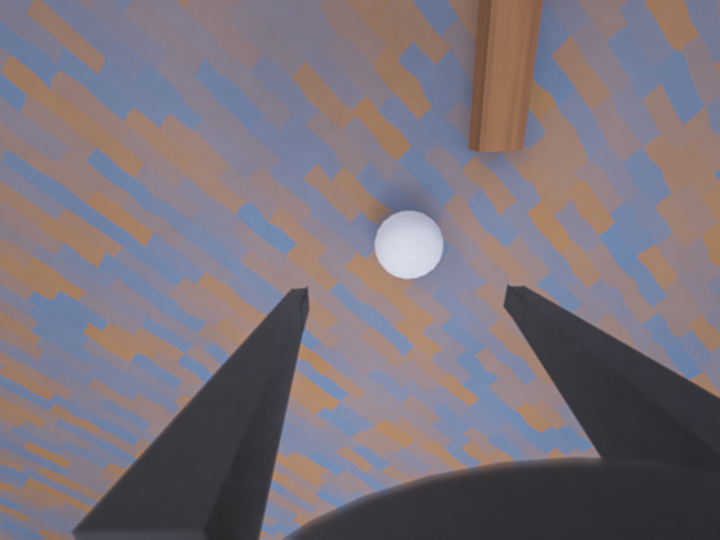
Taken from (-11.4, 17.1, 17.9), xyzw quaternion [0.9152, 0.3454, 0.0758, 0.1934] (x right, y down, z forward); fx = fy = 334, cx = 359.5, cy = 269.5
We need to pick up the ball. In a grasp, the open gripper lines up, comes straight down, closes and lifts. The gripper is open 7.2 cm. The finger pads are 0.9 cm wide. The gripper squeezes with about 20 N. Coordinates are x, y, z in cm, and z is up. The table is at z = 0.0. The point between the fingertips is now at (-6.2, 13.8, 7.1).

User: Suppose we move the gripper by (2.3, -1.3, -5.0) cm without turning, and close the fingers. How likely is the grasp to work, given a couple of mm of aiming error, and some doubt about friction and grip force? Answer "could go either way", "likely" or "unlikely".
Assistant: unlikely
